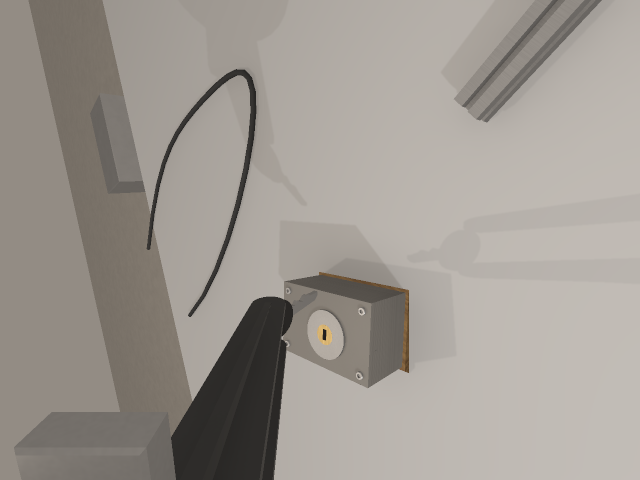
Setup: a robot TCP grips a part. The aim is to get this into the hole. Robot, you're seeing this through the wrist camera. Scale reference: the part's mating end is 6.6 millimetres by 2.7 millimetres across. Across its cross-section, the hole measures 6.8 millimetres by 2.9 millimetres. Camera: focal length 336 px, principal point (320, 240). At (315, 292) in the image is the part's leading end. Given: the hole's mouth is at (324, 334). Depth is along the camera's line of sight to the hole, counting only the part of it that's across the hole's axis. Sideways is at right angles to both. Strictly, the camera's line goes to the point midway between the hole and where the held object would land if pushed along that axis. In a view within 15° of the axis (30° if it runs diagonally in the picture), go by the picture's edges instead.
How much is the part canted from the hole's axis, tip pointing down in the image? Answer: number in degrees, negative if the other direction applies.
-15

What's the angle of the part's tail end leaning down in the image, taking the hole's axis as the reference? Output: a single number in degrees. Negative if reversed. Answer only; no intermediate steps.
15

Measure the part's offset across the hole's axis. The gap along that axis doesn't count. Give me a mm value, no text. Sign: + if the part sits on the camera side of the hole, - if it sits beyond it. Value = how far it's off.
11.6

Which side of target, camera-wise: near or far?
Near.

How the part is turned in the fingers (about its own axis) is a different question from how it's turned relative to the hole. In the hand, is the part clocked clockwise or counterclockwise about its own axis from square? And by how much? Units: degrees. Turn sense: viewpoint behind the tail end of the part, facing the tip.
Can't tell exactly from this view: probably between 20 deg clockwise and 12 deg counterclockwise. I'd look again from closer, or from another side.

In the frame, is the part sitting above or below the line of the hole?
Above

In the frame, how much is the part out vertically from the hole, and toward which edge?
25.3 mm, toward the top edge

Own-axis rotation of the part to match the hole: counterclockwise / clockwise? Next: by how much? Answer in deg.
Unclear from this view: somewhere between 9 deg clockwise and 23 deg counterclockwise. I'd look again from closer, or from another side.
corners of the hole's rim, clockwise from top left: (322, 328), (326, 329), (326, 340), (322, 339)
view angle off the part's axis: 46 deg
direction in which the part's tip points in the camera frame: [0.59, -0.29, 0.75]
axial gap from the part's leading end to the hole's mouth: 8.6 mm
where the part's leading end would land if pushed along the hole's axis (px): (325, 290)
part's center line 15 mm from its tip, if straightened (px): (296, 296)
